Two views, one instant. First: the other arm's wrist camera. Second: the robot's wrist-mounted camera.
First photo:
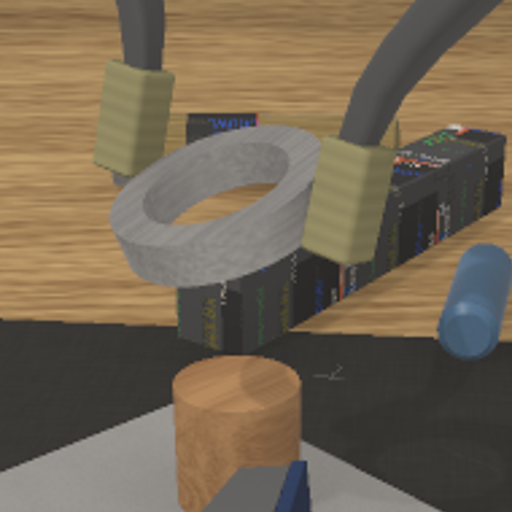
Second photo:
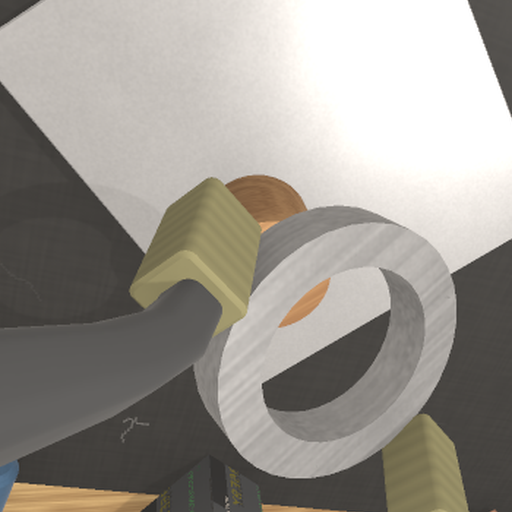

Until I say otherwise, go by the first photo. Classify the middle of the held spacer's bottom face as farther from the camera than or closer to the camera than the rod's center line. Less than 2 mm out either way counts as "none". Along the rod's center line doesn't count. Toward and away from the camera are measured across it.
Closer
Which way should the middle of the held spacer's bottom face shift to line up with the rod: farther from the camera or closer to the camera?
Farther
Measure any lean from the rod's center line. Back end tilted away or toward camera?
toward
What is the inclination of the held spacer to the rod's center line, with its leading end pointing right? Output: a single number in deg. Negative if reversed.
18
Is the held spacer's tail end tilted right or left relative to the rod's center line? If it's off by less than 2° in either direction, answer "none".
Left
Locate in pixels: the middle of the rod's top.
(236, 382)
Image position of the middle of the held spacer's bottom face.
(232, 223)
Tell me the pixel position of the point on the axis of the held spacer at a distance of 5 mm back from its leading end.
(221, 197)
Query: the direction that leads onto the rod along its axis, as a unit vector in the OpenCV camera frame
[-0.04, 0.89, 0.46]
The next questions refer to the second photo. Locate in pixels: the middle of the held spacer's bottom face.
(317, 332)
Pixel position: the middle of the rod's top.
(271, 277)
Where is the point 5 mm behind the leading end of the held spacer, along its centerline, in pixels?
(337, 348)
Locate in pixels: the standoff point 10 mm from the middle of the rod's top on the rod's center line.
(278, 305)
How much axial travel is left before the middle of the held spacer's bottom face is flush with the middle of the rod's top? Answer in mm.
33.9 mm
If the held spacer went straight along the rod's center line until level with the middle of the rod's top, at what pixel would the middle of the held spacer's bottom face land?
(281, 228)
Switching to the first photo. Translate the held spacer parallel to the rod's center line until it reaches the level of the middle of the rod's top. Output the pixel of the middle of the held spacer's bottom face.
(236, 408)
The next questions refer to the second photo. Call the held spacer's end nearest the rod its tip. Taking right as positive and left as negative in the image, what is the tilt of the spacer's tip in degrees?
-20°
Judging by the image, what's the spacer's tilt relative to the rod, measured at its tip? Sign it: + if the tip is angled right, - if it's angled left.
-20°
